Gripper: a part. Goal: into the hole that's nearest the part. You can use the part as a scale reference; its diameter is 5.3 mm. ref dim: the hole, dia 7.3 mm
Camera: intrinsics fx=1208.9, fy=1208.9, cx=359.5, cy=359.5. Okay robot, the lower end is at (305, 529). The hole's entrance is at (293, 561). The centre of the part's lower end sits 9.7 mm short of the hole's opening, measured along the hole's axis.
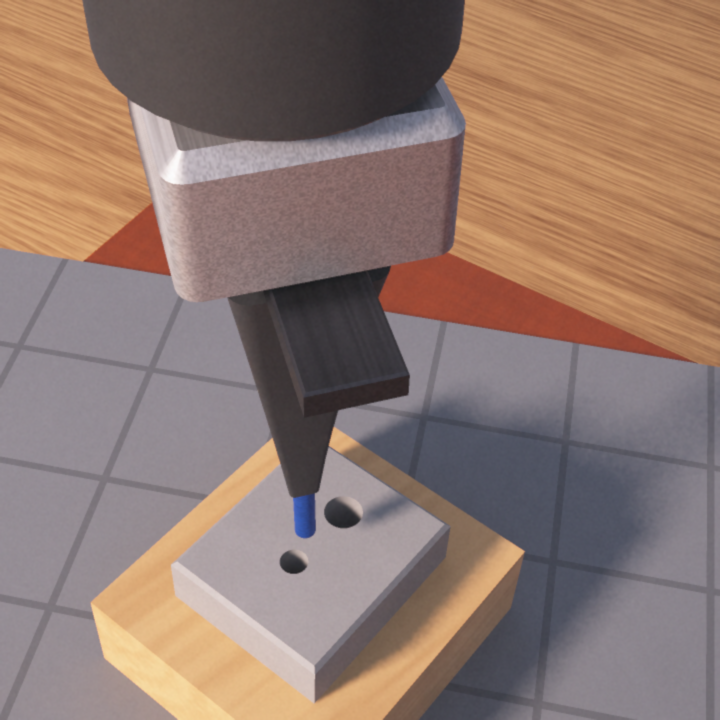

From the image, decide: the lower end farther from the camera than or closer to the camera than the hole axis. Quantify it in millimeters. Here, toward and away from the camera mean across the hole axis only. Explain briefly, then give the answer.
Lower end at (305, 529), hole at (293, 561)
Gap along the axis ≈ 9.7 mm
Pushed straight in, it lands at (305, 550)
Its miss has a component of 10.7 px farther from the camera
Scale that way ≈ 3.36 px/mm
Offset = 10.7 / 3.36 = 3.2 mm
=> 3.2 mm farther
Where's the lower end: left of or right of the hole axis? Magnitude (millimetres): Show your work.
Lower end at (305, 529), hole at (293, 561)
Gap along the axis ≈ 9.7 mm
Pushed straight in, it lands at (305, 550)
Its miss has a component of 11.4 px right
Scale that way ≈ 3.95 px/mm
Offset = 11.4 / 3.95 = 2.9 mm
=> 2.9 mm right
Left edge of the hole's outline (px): (279, 561)
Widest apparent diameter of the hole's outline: 29 px
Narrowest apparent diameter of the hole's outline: 24 px
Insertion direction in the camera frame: [-0.04, 0.67, 0.74]
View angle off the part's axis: 33°
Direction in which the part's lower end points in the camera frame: [-0.01, 0.65, 0.76]
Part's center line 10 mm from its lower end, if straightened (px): (305, 506)
